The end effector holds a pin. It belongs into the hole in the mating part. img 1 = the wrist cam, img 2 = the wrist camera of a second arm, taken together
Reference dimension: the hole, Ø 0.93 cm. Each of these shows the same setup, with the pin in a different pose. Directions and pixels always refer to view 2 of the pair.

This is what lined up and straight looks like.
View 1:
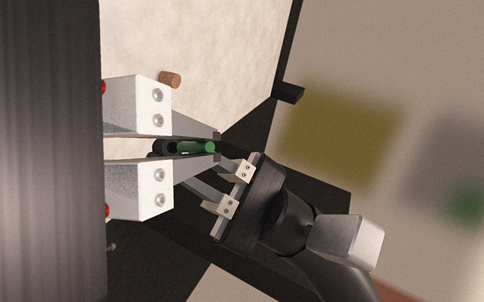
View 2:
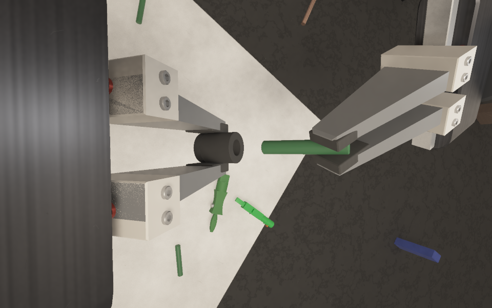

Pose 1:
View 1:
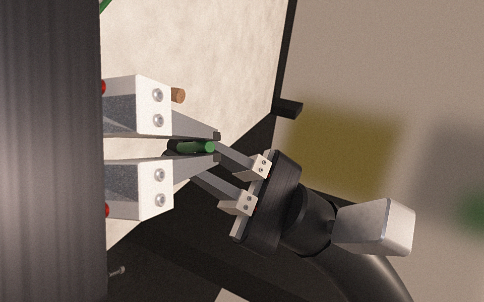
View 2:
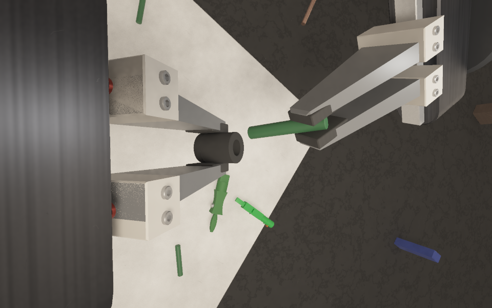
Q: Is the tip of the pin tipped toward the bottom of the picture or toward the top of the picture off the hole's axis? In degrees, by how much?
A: down, 5 degrees
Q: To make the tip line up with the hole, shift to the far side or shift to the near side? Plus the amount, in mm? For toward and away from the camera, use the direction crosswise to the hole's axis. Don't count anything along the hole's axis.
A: near side, 5.4 mm
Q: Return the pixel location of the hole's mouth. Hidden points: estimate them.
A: (237, 147)
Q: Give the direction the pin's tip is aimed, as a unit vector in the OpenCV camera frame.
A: [-0.86, 0.08, 0.50]

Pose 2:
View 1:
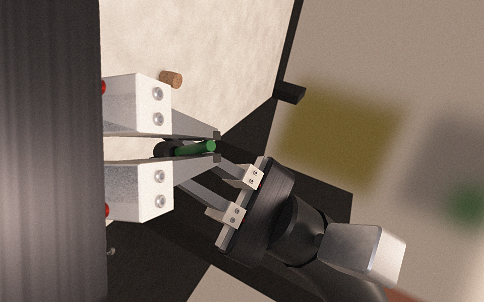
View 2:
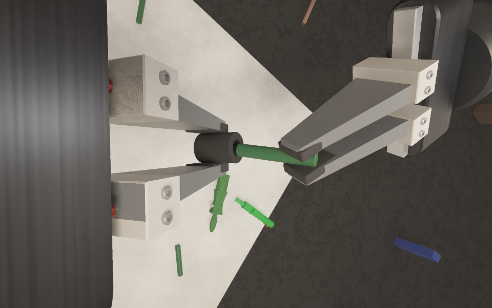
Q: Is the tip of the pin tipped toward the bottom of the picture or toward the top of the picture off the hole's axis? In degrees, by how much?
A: up, 7 degrees
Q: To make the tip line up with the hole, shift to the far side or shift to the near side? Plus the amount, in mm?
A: far side, 1.5 mm
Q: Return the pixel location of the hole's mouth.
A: (237, 147)
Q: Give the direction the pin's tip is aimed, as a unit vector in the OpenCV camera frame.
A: [-0.90, -0.12, 0.43]

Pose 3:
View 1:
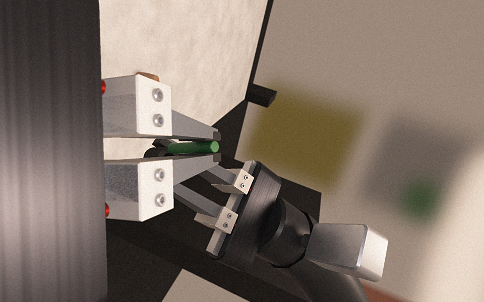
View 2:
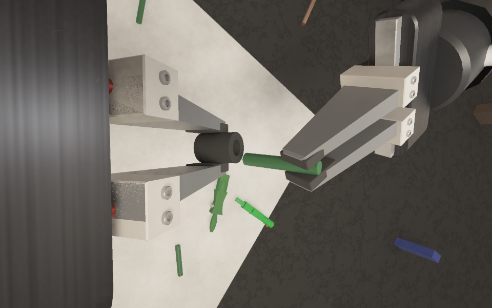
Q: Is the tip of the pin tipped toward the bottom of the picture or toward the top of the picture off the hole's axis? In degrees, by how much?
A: up, 5 degrees
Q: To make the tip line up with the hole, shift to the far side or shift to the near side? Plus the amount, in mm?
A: near side, 4.1 mm
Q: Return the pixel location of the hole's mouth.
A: (237, 147)
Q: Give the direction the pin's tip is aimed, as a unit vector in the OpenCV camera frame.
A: [-0.84, -0.09, 0.53]

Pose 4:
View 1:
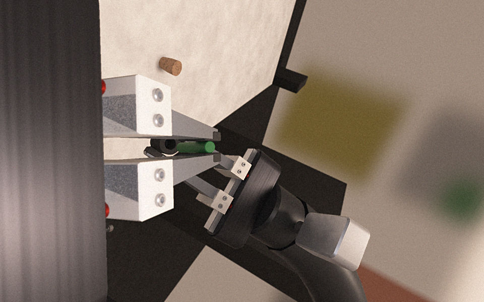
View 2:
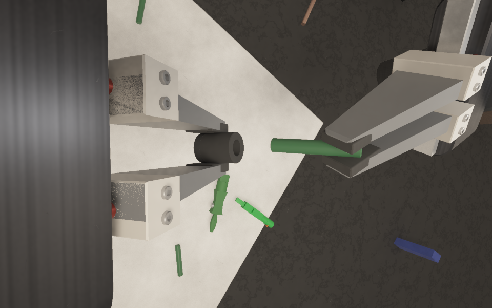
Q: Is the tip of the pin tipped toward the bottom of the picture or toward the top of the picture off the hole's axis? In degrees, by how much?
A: up, 4 degrees
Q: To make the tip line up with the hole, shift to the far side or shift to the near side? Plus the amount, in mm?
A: far side, 0.7 mm
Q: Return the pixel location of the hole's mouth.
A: (237, 147)
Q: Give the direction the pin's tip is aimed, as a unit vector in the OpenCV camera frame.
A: [-0.91, -0.07, 0.40]

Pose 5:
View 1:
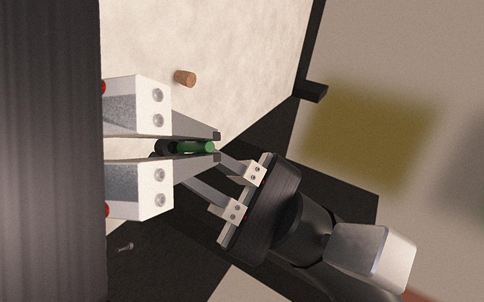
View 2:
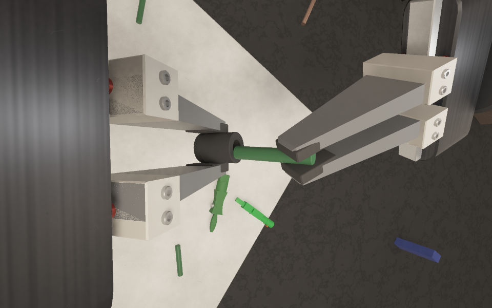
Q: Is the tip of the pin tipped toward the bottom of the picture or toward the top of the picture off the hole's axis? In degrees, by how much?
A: up, 3 degrees
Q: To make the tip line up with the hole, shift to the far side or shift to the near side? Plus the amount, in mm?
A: far side, 3.9 mm
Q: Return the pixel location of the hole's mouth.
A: (237, 147)
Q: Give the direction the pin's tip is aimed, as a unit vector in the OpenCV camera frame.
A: [-0.86, -0.06, 0.51]
